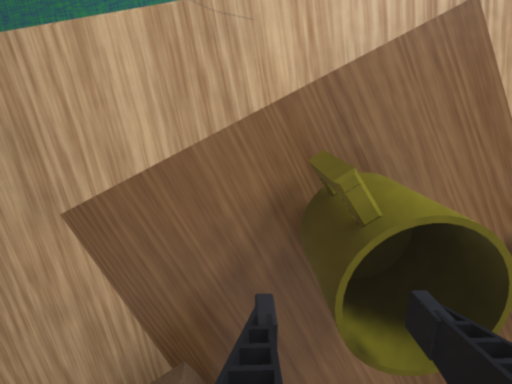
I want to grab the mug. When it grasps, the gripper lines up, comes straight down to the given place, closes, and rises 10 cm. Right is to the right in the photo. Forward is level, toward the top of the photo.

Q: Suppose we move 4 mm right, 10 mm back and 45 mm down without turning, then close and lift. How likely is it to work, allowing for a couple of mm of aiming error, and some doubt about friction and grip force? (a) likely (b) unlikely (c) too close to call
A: a

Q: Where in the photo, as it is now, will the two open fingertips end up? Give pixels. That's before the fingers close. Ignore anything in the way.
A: [271, 277] and [372, 276]

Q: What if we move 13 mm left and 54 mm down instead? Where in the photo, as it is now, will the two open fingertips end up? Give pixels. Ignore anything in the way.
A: [243, 256] and [342, 255]

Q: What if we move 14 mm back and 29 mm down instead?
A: [267, 300] and [377, 298]
